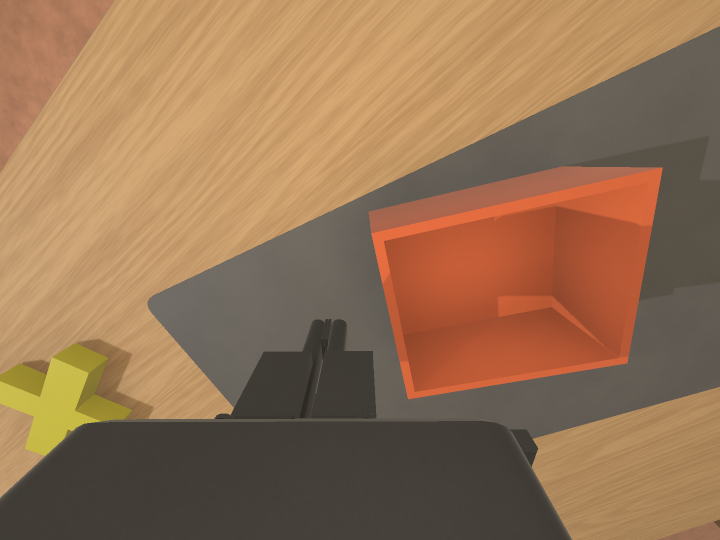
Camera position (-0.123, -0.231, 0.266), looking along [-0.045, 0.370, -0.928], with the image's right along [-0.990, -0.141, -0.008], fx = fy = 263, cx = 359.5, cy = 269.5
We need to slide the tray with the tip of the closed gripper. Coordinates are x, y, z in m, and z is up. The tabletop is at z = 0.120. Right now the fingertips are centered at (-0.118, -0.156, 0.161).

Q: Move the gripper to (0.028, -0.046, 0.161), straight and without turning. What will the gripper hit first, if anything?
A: Nothing

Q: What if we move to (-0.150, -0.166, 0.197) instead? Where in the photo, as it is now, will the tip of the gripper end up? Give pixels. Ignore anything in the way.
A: (414, 381)

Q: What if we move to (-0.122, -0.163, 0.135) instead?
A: (344, 294)

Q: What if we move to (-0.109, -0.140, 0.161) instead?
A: (308, 355)

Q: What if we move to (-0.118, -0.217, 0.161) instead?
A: (344, 202)

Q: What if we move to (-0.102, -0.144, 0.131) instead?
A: (307, 314)

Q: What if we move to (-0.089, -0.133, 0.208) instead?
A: (221, 461)

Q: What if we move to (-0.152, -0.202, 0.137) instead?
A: (412, 235)

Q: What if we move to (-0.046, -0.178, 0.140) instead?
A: (199, 253)
